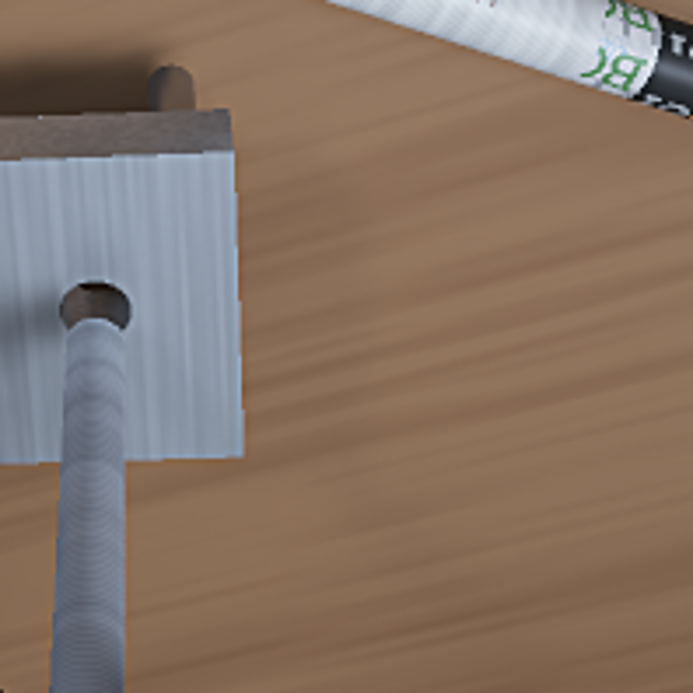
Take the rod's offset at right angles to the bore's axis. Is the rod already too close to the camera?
Yes
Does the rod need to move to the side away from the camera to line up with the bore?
Yes
